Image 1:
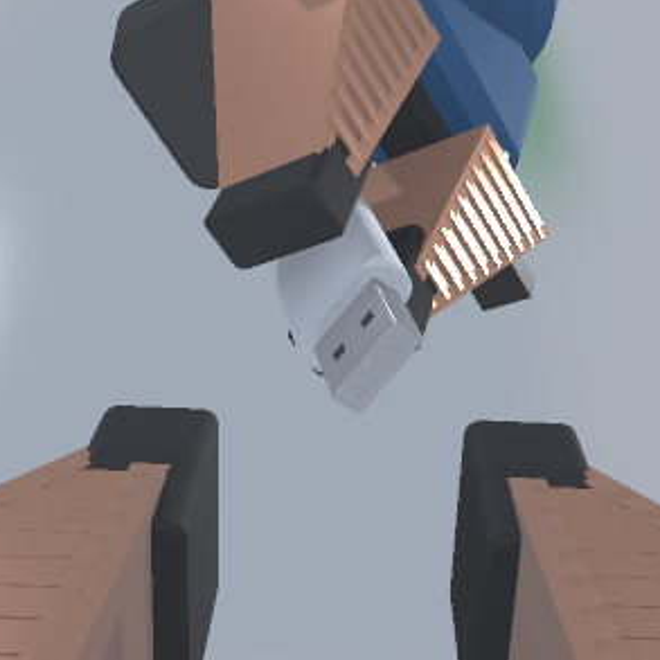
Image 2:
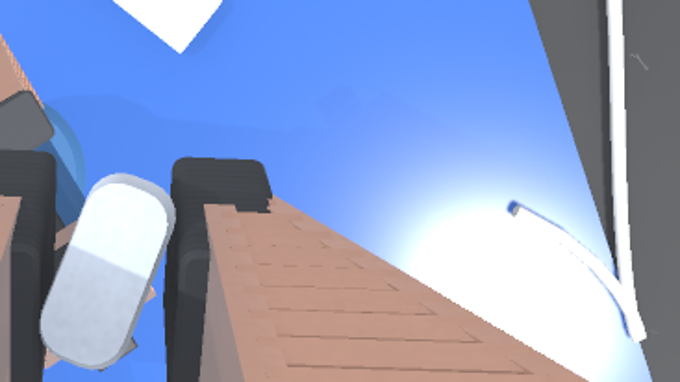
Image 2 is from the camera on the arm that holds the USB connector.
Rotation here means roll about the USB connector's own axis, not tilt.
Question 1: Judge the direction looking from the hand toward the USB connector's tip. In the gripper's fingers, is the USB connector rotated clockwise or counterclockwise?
Clockwise
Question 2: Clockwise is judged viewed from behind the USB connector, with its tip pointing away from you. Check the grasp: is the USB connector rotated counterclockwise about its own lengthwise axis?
No
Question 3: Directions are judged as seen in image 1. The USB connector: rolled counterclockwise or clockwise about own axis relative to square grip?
Counterclockwise
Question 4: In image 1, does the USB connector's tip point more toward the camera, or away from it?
Toward
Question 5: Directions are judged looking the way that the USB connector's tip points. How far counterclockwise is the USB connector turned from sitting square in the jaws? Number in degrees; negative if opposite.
-19
